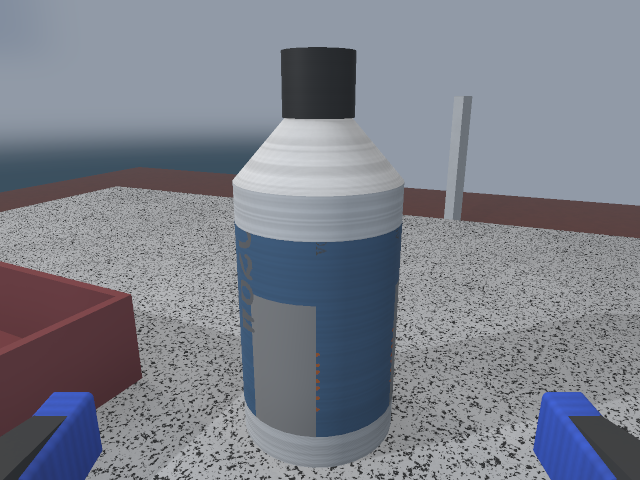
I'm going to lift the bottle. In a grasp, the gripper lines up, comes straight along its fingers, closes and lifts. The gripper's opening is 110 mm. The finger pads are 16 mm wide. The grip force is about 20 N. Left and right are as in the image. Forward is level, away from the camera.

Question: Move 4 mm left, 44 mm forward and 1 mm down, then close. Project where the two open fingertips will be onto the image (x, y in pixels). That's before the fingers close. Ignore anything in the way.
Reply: [147, 336] and [468, 336]

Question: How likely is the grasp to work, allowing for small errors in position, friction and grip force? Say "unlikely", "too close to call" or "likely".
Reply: unlikely
